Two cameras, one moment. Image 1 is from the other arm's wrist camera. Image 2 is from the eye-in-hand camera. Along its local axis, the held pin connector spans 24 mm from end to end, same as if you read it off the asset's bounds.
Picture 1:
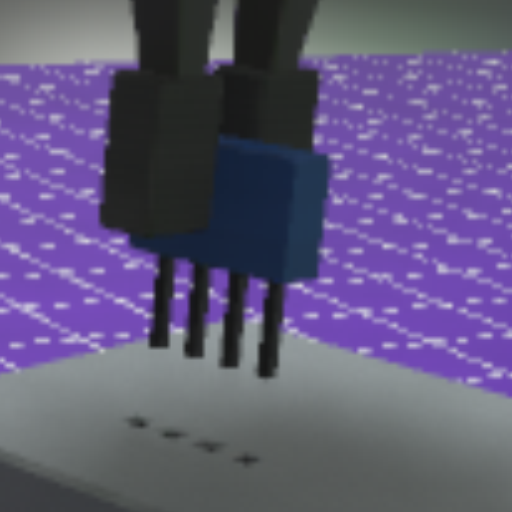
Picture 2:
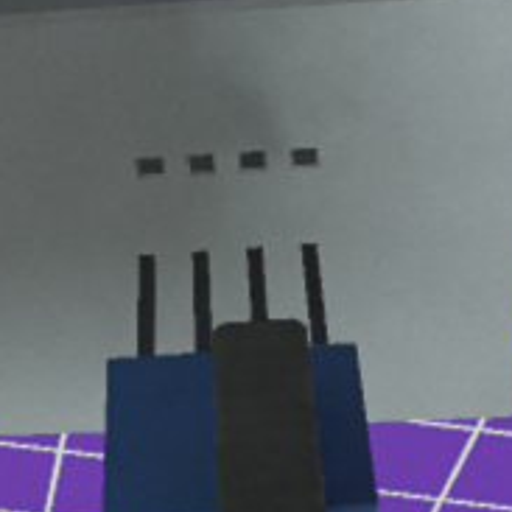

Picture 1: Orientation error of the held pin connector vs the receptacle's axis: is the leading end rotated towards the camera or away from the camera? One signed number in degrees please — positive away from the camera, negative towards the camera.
-3
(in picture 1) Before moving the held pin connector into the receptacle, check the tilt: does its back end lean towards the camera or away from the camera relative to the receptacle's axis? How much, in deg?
away, 3 degrees
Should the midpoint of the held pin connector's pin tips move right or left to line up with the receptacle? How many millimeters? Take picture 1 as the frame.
left, 1.4 mm
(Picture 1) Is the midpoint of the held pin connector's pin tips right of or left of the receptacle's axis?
right
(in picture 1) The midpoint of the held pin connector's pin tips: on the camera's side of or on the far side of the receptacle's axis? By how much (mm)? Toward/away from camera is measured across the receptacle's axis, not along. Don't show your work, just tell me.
far side, 1.5 mm
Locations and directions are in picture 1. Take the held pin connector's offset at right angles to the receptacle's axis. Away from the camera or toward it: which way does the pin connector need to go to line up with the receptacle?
toward
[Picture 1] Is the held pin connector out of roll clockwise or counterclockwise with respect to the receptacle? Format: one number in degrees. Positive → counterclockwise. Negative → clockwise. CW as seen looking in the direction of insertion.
-1
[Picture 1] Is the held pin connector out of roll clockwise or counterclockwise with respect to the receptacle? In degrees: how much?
clockwise, 1 degree
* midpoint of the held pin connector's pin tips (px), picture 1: (211,361)
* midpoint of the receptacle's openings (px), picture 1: (190,439)
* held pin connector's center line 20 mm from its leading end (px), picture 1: (229,182)
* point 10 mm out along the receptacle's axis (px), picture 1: (199,353)
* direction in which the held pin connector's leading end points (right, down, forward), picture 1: [-0.06, 0.96, 0.27]
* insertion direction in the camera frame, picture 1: [-0.05, 0.95, 0.32]
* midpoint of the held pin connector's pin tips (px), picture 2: (227,253)
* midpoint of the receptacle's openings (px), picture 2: (226,163)
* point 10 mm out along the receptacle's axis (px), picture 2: (227,251)
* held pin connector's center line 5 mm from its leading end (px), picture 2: (230,303)
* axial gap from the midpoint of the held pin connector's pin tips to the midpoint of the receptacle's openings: 8.8 mm
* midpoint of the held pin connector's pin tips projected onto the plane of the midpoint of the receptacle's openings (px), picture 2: (227,177)
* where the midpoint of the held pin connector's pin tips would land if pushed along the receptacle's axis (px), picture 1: (203,436)
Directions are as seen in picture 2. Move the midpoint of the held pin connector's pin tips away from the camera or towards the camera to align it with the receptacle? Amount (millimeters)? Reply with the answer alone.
towards, 2.0 mm
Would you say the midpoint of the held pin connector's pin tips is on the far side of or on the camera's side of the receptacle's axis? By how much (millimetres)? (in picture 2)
far side, 2.0 mm
